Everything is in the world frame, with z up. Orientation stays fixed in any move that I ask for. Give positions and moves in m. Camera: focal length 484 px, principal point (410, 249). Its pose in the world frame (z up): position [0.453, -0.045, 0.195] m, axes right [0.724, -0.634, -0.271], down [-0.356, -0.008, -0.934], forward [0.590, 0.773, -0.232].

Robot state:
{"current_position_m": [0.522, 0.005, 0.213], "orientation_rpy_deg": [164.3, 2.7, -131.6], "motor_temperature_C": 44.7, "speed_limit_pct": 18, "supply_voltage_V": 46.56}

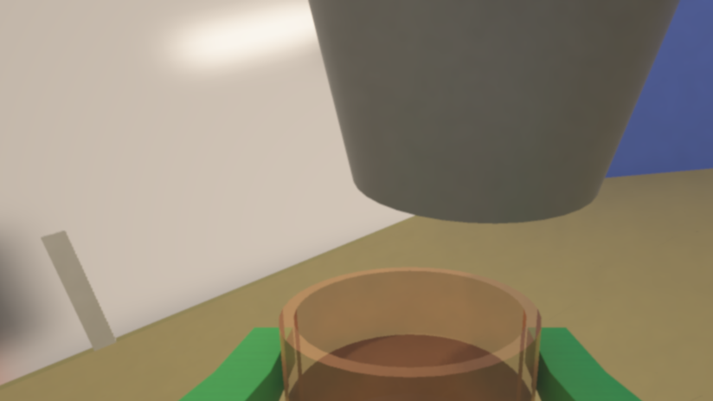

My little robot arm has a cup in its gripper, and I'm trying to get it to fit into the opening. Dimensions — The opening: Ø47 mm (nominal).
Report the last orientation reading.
[164.3, 2.7, -131.6]
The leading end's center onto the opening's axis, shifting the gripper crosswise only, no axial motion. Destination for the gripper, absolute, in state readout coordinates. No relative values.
[0.514, 0.013, 0.216]
